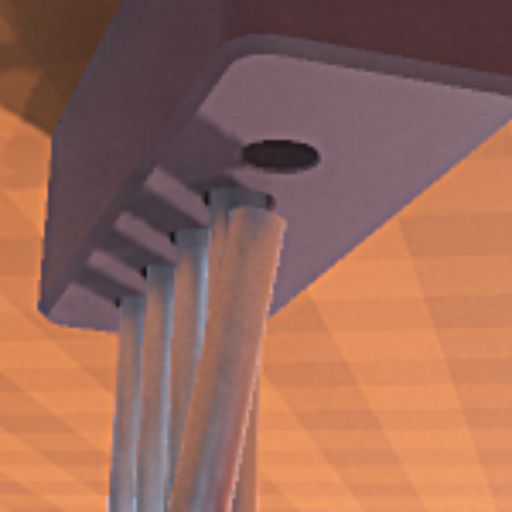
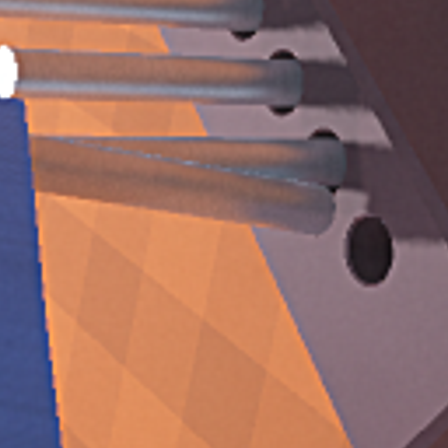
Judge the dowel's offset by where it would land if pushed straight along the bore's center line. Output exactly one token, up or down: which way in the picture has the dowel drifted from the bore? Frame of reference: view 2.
up
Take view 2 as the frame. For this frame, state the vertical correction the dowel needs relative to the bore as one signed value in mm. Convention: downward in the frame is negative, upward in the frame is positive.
-4 mm
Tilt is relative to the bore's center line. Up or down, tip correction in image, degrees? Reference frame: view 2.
Up 8°
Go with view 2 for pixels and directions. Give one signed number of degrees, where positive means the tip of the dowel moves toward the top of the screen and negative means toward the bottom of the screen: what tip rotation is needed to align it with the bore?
8
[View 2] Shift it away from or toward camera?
Toward
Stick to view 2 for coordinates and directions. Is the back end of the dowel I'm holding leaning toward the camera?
Yes.
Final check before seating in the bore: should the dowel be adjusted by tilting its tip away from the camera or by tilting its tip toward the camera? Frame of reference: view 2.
It should be adjusted by tilting its tip 5° toward the camera.
